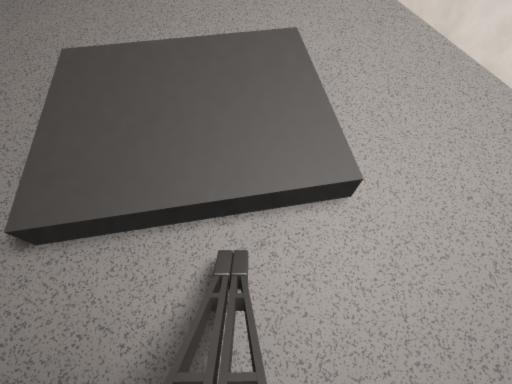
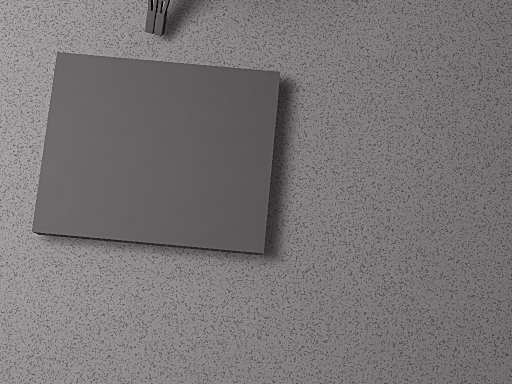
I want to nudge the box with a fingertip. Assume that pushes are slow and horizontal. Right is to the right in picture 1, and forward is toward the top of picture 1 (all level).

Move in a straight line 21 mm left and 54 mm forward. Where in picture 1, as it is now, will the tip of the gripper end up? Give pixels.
(202, 164)

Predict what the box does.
It slides along with almost no turn.

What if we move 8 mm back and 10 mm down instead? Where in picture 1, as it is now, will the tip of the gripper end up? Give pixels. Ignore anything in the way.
(234, 277)

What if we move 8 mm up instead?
(232, 252)

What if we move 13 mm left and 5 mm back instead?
(205, 268)

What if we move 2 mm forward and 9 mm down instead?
(234, 258)
